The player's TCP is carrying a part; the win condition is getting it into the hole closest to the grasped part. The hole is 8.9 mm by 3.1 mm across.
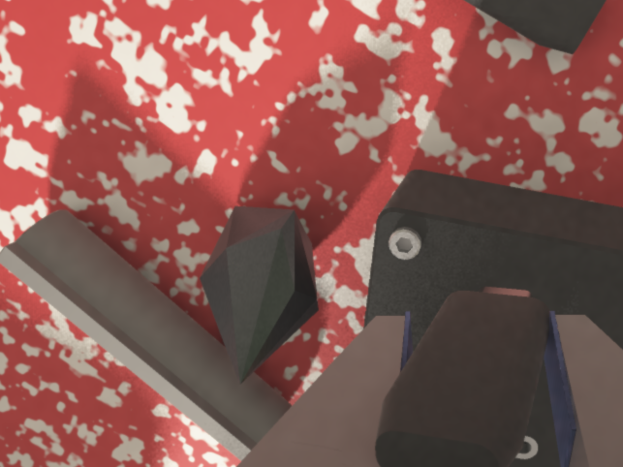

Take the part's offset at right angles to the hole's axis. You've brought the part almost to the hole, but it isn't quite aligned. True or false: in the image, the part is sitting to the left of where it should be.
True
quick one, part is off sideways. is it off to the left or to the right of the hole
to the left
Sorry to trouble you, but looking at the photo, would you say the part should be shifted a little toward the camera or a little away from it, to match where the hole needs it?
away
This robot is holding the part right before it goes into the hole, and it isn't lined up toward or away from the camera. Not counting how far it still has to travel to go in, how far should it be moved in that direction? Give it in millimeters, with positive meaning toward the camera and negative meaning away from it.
-36.8 mm
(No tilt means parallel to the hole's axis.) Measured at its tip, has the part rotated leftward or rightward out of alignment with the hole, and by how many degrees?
Rightward, 9°
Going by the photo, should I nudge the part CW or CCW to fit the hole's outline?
Nudge it 10° CW.
